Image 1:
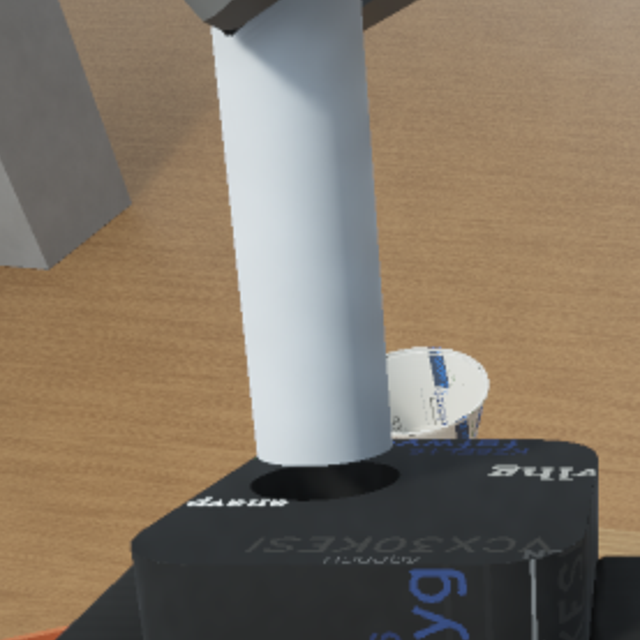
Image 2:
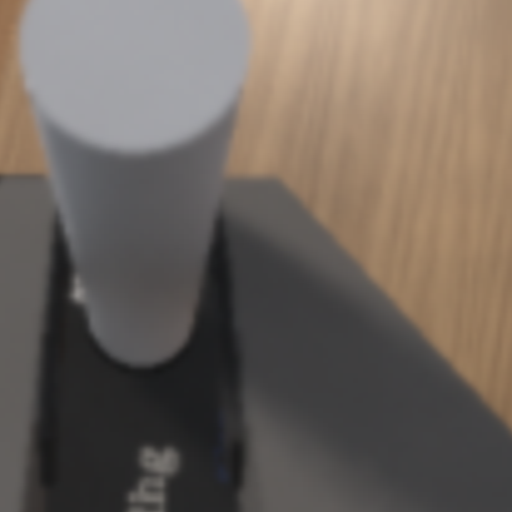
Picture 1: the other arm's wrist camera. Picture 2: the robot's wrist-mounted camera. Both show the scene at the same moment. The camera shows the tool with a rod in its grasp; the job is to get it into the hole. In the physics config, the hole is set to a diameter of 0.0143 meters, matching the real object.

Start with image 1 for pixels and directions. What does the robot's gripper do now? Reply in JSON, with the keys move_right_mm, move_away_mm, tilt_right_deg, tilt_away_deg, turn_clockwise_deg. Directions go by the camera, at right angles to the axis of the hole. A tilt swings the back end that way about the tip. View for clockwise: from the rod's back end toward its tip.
{"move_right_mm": -0.2, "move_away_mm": 0.0, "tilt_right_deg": 0, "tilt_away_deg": 0, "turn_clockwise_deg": 0}
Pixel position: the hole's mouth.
x=326, y=479
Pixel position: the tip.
x=326, y=448
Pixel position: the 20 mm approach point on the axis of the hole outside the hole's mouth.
x=309, y=275
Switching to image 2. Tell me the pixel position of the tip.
x=141, y=313
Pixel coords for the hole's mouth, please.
x=140, y=315
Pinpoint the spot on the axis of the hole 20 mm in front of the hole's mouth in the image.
x=140, y=286
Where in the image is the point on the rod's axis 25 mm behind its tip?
x=139, y=273
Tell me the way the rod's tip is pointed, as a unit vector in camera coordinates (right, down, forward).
[0.09, 0.34, 0.94]
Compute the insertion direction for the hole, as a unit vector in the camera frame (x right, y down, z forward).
[0.09, 0.33, 0.94]
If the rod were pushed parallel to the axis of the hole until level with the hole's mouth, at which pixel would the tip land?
x=141, y=317
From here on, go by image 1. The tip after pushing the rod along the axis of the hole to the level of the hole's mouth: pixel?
x=328, y=479
